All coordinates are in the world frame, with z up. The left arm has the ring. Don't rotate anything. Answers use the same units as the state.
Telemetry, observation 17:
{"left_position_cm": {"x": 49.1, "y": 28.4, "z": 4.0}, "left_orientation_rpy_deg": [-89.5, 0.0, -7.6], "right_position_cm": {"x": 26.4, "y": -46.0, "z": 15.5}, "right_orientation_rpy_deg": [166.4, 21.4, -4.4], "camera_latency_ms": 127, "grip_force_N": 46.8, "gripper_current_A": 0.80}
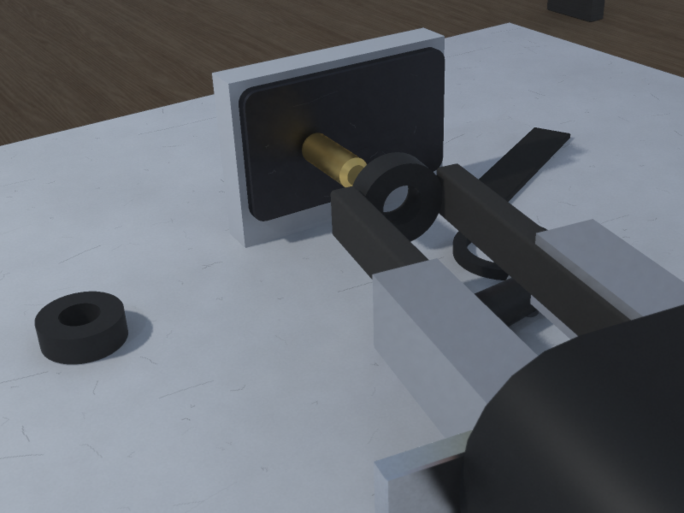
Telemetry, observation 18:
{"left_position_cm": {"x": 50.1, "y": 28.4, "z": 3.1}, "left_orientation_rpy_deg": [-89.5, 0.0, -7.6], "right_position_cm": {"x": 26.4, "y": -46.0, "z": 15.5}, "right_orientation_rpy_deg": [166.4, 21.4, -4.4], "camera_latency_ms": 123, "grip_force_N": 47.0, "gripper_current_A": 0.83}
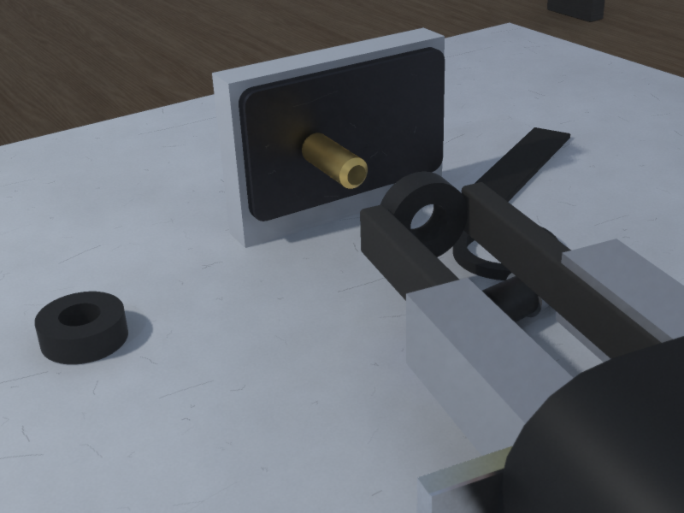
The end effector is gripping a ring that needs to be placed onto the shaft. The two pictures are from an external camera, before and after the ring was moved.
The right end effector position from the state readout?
{"x": 26.4, "y": -46.0, "z": 15.5}
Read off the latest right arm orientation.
[166.4, 21.4, -4.4]
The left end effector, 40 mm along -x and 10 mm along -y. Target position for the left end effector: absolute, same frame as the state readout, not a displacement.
{"x": 46.1, "y": 27.4, "z": 3.1}
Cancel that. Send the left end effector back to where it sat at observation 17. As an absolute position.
{"x": 49.1, "y": 28.4, "z": 4.0}
